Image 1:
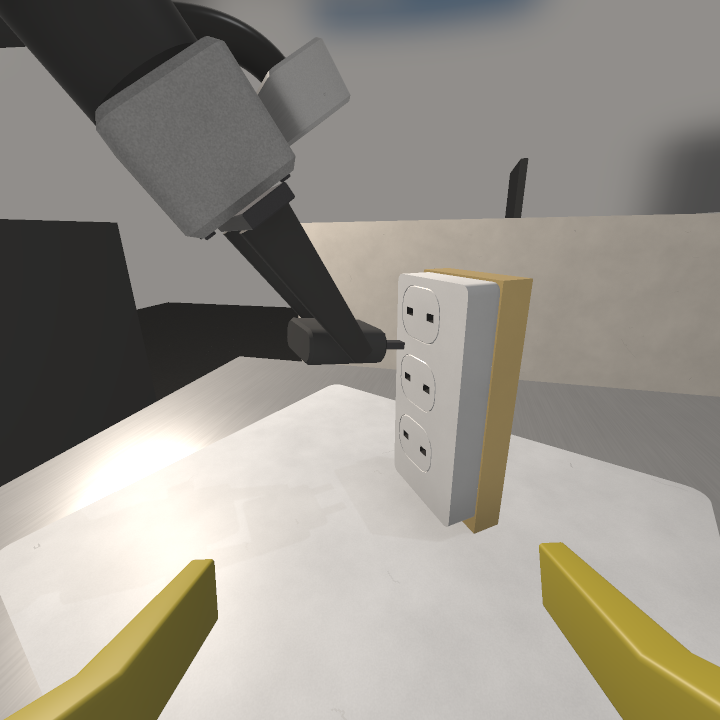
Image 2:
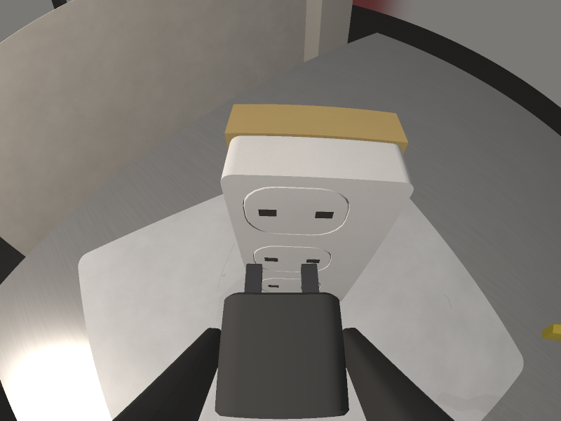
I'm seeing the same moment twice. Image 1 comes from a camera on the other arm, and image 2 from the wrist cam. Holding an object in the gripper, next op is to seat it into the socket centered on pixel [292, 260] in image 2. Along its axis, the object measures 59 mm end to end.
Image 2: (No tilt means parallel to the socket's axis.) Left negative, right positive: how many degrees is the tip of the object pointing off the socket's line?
-3°

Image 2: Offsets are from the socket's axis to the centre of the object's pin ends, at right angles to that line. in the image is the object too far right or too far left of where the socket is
too far left

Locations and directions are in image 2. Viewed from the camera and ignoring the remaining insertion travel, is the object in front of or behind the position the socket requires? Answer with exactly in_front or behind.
in_front

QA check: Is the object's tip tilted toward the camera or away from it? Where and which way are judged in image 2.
The tip is tilted 8° away from the camera.

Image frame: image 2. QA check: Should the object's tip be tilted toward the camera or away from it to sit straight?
The tip should be tilted 8° toward the camera.

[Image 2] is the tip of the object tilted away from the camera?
yes
